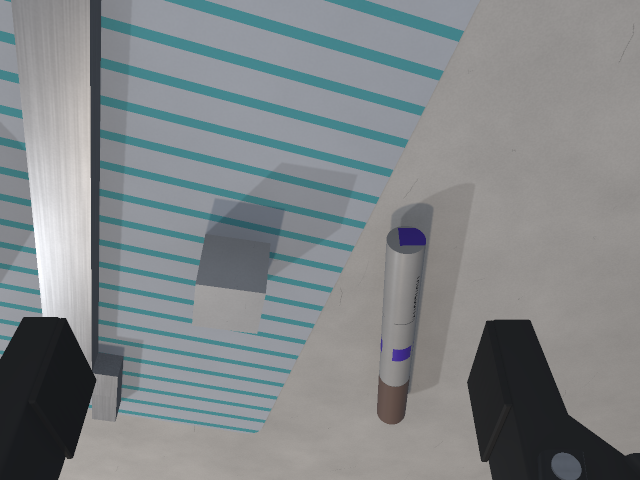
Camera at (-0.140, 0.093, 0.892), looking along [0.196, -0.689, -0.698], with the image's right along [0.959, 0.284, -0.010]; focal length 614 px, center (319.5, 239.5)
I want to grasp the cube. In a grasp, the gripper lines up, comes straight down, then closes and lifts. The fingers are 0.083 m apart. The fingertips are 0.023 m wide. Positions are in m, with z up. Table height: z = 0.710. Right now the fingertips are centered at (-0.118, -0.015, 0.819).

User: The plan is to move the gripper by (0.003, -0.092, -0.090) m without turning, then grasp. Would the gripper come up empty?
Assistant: No

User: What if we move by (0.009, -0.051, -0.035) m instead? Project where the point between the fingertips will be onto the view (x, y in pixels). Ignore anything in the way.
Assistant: (275, 349)

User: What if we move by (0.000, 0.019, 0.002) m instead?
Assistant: (302, 303)
